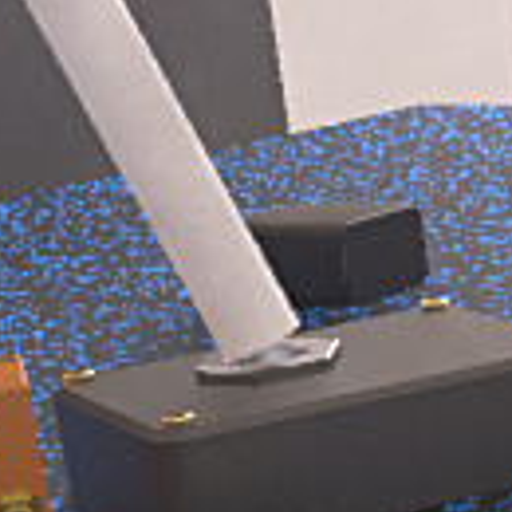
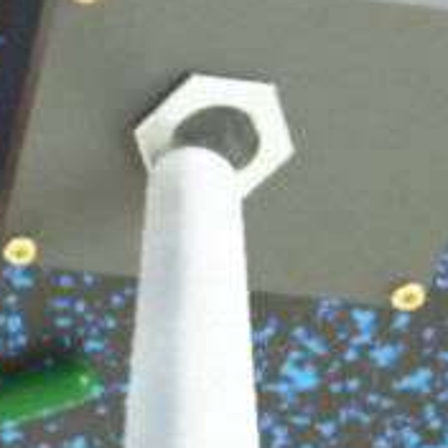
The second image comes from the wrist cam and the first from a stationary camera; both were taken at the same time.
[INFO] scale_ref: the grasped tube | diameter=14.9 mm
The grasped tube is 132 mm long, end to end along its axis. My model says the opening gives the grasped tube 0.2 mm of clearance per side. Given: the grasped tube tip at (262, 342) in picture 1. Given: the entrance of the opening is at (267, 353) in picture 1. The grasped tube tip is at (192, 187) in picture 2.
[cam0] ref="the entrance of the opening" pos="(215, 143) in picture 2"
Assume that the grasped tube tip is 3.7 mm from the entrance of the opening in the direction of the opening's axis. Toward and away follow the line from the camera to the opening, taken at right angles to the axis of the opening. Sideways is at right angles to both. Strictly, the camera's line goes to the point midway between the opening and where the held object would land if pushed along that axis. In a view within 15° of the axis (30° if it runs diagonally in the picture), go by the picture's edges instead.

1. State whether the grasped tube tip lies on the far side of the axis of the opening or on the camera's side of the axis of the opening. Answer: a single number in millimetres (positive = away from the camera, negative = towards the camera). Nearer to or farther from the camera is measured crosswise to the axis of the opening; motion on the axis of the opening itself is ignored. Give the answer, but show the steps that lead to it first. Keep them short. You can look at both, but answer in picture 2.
Picture 2: leading end at (192, 187), opening at (215, 143)
Picture 1: leading end at (262, 342), opening at (267, 353)
Let g be the gap along the axis, d the offset away from picture 2's camera, and s the offset to the right in picture 2
s ≈ -7.0 mm
In picture 2 it looks 5.4 mm out along the axis: 0.61 g + 0.79 d + 0.02 s = 5.4
In picture 1 it looks 2.2 mm out along the axis: 0.98 g - 0.1 d + 0.15 s = 2.2
Solving: g = 3.7 mm, d = 4.1 mm
Answer: 4.1
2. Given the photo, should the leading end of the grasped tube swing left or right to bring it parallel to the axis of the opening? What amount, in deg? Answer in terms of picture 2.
left, 10°
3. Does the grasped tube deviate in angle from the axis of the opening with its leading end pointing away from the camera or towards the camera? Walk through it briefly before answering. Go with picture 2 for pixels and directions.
Leading end at (192, 187)
50 mm back along its center line: (191, 342)
If it were straight, that would be at (296, 408)
The difference has a component of 81.6 px towards the camera
At about 5.6 px/mm, that's 81.6 / 5.6 = 14.6 mm
Its tail end leans asin(14.6 / 50) = 17° that way, so its leading end points away from the camera
Answer: away
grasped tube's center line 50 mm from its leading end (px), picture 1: (125, 93)
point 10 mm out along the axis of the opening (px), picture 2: (233, 176)
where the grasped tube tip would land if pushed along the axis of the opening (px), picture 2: (186, 175)
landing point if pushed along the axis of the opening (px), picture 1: (265, 362)
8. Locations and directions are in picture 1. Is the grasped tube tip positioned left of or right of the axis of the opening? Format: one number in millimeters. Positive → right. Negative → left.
-0.6
